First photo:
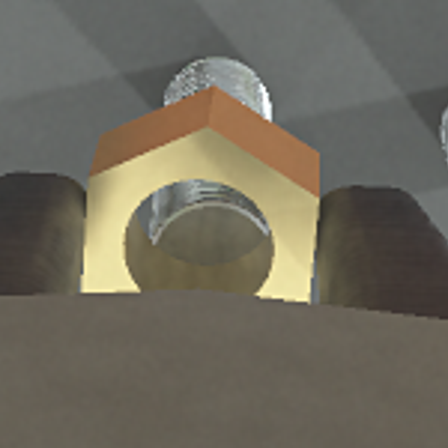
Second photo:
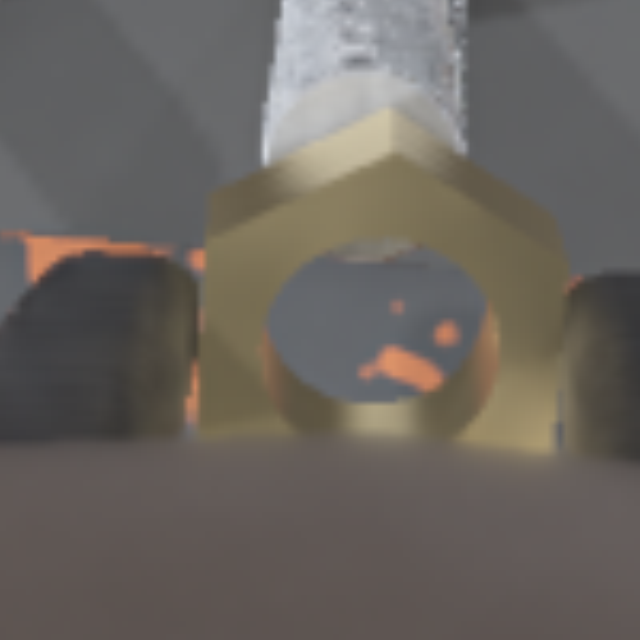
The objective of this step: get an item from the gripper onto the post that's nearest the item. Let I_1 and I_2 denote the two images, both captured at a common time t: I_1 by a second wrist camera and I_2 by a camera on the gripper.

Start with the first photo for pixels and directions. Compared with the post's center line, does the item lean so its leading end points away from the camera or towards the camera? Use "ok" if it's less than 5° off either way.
ok

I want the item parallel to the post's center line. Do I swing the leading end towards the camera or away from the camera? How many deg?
3.4° away

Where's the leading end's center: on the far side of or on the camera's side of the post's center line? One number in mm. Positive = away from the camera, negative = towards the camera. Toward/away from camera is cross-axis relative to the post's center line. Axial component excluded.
-6

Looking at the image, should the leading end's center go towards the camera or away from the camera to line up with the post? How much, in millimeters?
6 mm away
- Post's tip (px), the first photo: [212, 262]
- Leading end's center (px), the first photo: [205, 200]
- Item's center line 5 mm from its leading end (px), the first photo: [201, 228]
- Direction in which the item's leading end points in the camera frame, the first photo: [0.11, -0.39, 0.91]
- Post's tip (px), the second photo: [363, 168]
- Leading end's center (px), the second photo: [374, 297]
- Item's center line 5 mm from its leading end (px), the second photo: [377, 329]
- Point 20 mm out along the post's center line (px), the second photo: [354, 319]
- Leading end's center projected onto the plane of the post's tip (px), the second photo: [374, 282]
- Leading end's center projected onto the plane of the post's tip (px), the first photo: [205, 191]

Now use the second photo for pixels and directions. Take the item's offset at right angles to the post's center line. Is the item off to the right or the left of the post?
It's off to the right.

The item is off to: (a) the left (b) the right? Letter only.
b
